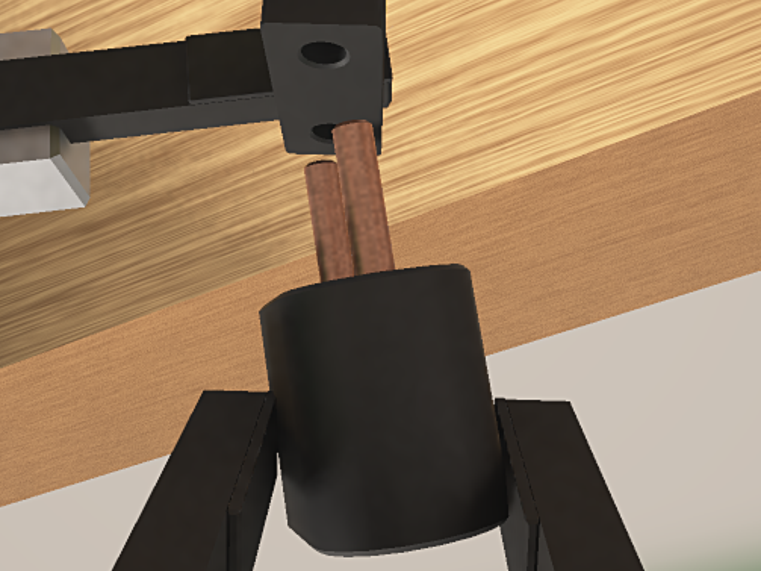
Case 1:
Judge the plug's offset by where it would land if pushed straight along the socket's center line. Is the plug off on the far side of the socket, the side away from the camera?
Yes

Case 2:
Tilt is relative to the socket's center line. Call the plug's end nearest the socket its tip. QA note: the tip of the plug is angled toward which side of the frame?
Left

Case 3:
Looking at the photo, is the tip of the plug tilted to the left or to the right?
To the left.

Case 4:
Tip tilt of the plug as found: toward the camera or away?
As found, the tip is tilted 12.9° toward the camera.

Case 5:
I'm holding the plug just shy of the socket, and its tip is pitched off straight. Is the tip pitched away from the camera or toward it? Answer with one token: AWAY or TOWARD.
TOWARD

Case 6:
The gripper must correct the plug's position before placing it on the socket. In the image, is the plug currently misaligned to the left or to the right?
To the right

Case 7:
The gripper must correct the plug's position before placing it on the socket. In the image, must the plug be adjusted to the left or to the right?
To the left
